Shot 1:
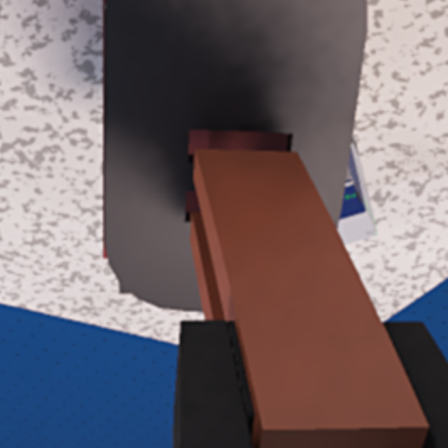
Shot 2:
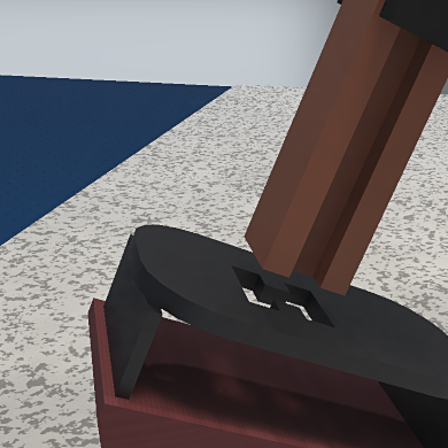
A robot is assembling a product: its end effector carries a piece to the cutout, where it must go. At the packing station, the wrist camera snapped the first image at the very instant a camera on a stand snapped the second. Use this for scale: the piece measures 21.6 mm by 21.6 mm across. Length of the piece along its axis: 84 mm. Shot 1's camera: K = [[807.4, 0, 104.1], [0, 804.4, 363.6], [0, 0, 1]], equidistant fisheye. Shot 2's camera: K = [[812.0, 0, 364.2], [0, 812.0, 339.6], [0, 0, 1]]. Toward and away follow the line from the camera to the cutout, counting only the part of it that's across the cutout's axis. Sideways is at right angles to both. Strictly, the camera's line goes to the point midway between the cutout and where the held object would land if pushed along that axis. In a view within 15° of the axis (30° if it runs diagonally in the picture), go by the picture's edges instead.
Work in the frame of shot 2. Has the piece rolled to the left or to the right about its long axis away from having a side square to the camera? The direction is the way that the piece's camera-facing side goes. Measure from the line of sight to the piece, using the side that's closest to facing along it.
Right
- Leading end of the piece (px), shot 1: x=242, y=196
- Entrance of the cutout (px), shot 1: x=237, y=178
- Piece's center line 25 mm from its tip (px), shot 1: x=262, y=255
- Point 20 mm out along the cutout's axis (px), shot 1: x=252, y=220
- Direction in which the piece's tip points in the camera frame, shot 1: [0.00, -0.62, 0.78]
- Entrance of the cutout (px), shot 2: x=282, y=295
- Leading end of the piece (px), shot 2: x=293, y=265
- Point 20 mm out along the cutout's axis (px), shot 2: x=314, y=222
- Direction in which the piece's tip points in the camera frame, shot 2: [-0.42, 0.86, 0.29]
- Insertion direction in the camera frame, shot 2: [-0.42, 0.86, 0.29]
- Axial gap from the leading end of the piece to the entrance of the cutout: 8.2 mm
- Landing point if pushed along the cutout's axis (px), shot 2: x=280, y=295
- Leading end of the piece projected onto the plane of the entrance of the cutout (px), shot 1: x=237, y=180

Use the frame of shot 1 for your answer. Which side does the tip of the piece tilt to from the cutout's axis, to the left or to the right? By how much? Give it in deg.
0 deg
